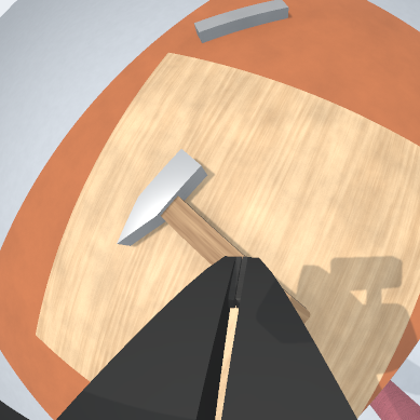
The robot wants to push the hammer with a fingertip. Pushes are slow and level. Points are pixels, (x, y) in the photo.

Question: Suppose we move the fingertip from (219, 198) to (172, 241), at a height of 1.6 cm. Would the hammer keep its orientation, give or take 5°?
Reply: No.
